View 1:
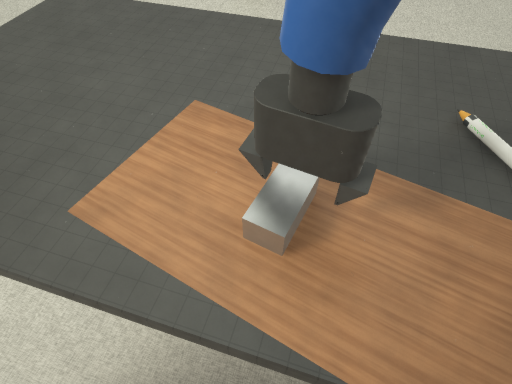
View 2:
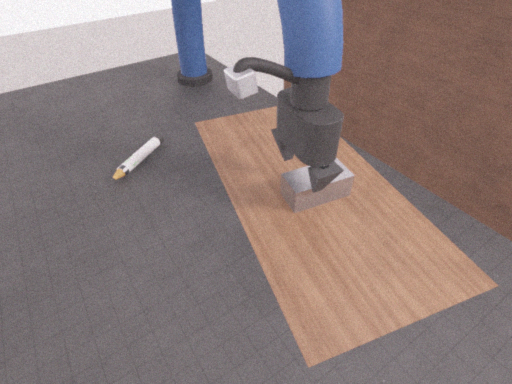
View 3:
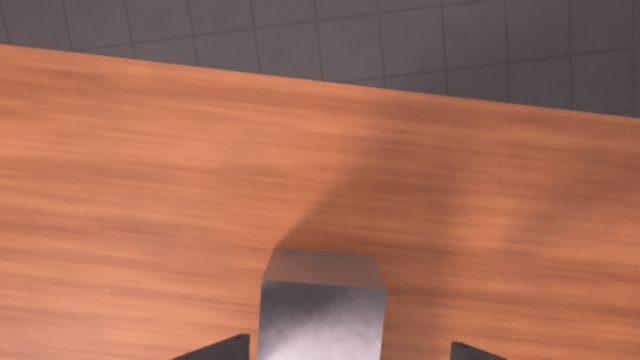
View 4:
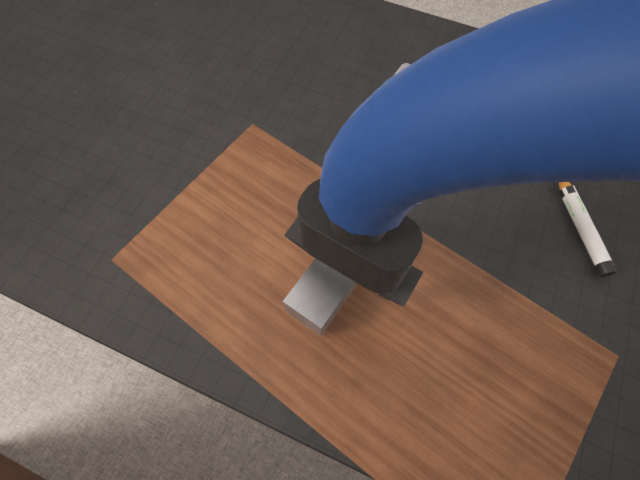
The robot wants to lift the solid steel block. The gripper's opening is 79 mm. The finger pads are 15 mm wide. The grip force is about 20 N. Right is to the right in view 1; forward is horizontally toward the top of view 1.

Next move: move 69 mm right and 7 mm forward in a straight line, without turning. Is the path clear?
No
